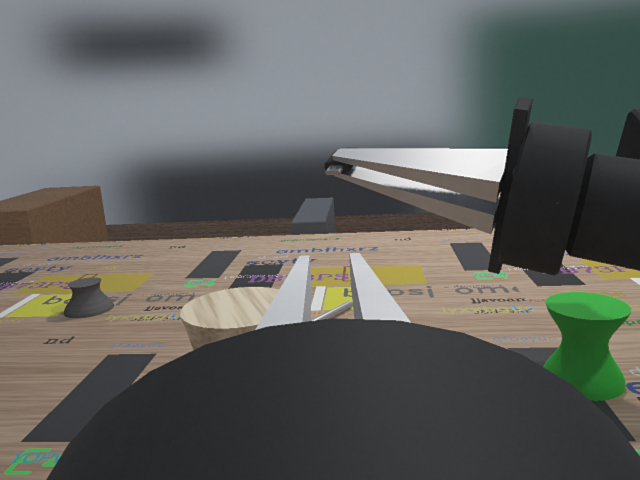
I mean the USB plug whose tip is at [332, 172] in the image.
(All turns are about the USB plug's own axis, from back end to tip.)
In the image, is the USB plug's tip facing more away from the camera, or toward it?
Toward
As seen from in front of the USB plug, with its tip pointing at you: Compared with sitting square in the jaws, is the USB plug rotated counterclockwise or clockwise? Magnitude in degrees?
8° counterclockwise
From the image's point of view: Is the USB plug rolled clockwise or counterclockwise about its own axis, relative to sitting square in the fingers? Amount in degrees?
8° counterclockwise
